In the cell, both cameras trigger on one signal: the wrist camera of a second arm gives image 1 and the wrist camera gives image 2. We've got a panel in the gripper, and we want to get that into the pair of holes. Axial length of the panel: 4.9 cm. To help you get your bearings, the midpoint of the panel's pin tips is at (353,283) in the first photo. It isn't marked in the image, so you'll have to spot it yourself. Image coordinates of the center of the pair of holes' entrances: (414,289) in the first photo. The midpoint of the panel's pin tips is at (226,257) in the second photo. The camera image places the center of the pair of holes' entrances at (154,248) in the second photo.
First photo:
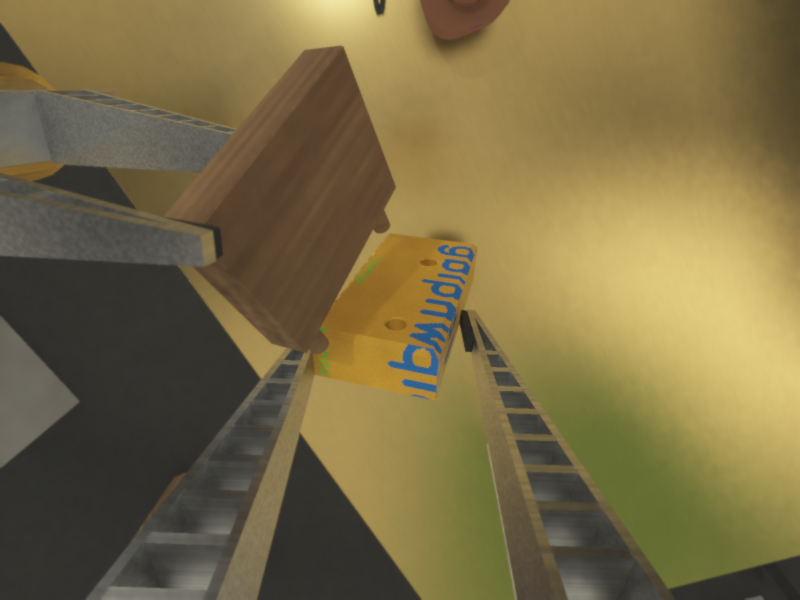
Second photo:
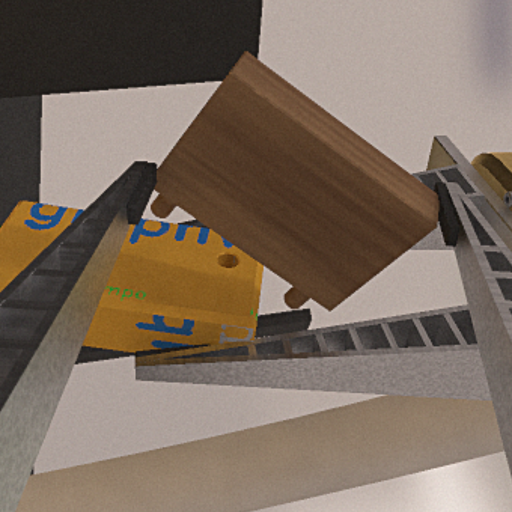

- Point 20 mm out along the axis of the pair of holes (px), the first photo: (416,229)
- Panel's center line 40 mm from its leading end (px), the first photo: (282,163)
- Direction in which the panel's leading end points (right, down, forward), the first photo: [0.29, 0.56, 0.78]
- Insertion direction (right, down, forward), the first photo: [-0.01, 0.85, 0.53]
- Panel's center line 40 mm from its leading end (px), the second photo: (317,163)
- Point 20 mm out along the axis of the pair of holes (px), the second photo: (158,188)
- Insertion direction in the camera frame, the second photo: [-0.16, 0.86, 0.49]
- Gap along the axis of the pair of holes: 10.8 mm
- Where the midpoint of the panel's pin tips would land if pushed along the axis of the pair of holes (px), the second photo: (221,289)
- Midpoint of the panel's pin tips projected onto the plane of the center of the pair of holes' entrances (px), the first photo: (355,316)

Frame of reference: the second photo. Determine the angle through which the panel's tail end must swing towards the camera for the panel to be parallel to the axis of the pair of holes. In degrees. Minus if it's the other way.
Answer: -15

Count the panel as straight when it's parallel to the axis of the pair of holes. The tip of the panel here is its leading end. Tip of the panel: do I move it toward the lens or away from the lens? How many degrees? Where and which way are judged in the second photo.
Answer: Toward the lens, 15°

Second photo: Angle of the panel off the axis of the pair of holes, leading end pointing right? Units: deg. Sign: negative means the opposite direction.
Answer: -24

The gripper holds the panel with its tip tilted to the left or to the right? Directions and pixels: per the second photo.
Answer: The tip is tilted to the left.

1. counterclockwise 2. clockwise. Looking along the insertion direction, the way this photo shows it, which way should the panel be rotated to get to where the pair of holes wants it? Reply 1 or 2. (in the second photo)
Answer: 1

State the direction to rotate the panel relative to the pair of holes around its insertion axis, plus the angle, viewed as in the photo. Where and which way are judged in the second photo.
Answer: counterclockwise, 9°

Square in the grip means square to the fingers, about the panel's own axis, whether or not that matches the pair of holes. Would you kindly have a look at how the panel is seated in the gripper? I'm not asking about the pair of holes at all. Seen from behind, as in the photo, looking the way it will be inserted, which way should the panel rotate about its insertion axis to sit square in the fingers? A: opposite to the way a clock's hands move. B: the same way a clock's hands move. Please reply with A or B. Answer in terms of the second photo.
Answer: A

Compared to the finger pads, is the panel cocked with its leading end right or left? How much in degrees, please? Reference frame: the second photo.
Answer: Left, 31°

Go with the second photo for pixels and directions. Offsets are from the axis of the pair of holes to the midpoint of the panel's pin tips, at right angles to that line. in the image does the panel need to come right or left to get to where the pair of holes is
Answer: left

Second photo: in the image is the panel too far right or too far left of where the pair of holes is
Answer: too far right

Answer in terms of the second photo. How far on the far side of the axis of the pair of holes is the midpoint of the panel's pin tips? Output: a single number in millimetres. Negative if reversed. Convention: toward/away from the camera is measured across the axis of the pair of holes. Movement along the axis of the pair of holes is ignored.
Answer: -14.4

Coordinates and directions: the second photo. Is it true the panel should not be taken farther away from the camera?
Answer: No

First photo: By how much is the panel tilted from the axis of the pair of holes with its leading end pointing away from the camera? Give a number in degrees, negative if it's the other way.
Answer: 22

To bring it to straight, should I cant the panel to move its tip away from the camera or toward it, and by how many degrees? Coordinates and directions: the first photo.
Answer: Tip toward the camera, 22°
